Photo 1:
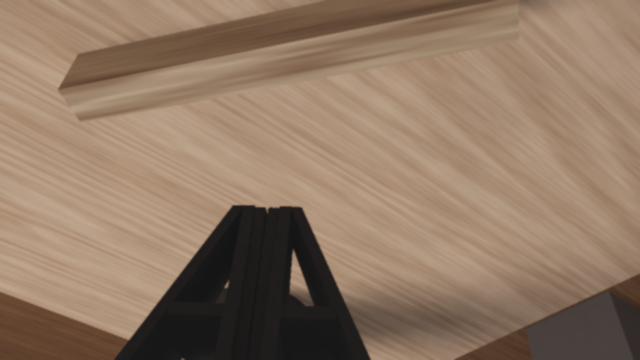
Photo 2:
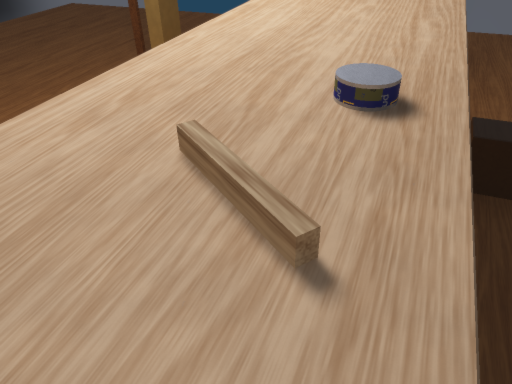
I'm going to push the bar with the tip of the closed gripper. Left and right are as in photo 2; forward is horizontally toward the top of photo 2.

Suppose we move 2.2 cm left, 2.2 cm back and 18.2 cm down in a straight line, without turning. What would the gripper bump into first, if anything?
Nothing
